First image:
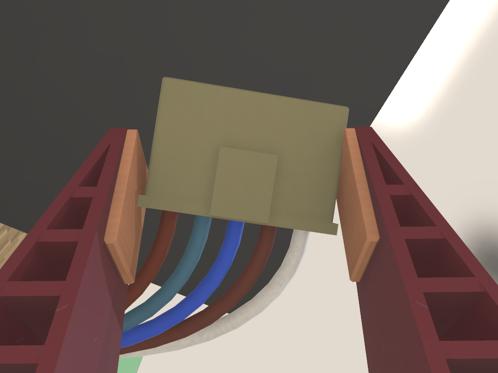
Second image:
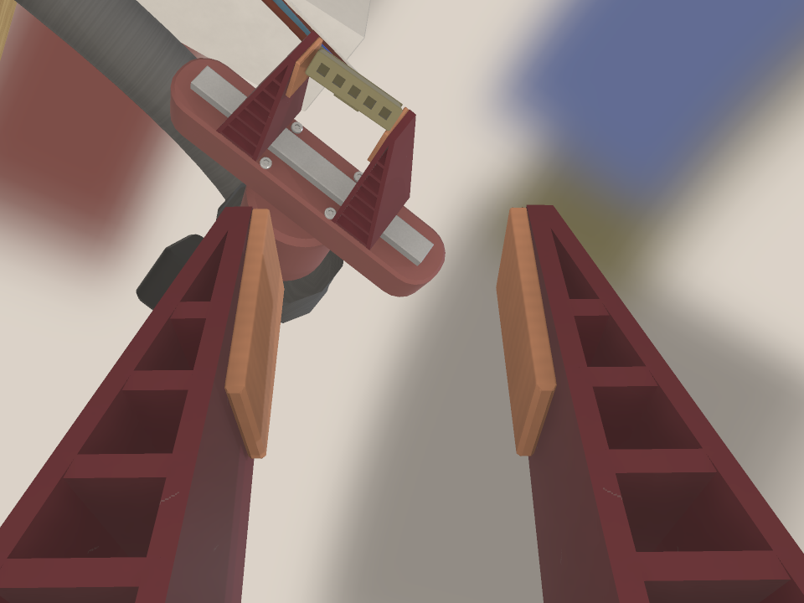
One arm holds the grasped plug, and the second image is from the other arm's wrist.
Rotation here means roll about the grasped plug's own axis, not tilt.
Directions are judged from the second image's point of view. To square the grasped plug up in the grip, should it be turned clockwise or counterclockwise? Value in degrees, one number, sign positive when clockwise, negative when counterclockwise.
3

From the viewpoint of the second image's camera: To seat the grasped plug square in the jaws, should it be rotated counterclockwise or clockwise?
Clockwise
